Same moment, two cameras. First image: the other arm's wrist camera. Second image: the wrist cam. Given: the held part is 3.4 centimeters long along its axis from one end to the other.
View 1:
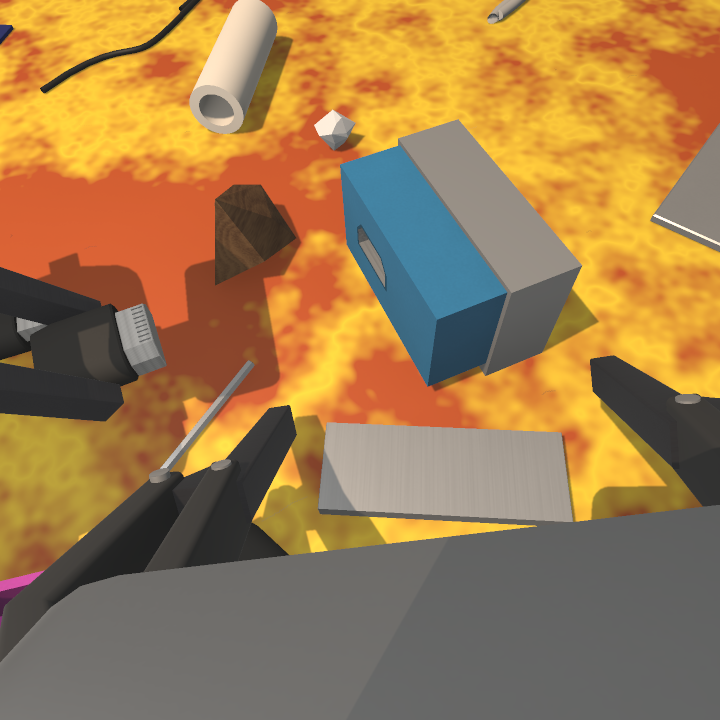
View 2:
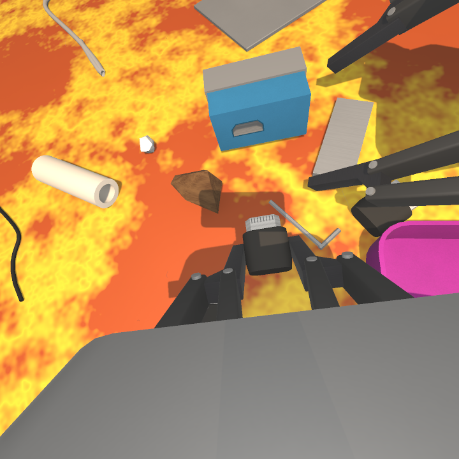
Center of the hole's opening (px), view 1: (371, 253)
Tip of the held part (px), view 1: (153, 330)
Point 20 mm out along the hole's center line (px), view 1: (316, 273)
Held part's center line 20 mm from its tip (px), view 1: (90, 353)
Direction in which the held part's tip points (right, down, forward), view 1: [0.92, -0.36, 0.17]
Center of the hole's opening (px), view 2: (247, 128)
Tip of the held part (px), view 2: (262, 219)
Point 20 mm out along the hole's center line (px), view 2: (251, 149)
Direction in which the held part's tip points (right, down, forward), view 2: [-0.10, -0.92, 0.38]
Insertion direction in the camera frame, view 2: [-0.10, -0.92, 0.38]
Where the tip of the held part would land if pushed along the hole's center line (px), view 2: (247, 127)
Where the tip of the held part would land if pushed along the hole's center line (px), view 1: (371, 253)
